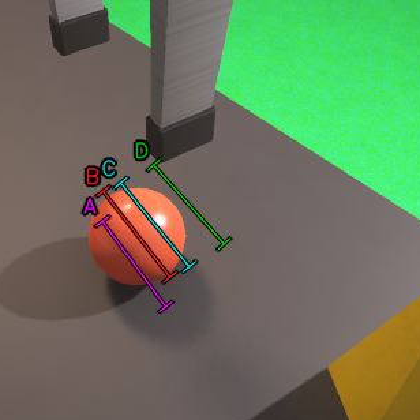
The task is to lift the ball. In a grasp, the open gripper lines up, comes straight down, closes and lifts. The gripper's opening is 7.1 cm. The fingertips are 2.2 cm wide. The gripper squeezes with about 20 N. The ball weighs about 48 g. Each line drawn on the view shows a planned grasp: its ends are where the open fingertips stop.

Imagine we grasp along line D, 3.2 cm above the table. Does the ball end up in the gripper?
No.
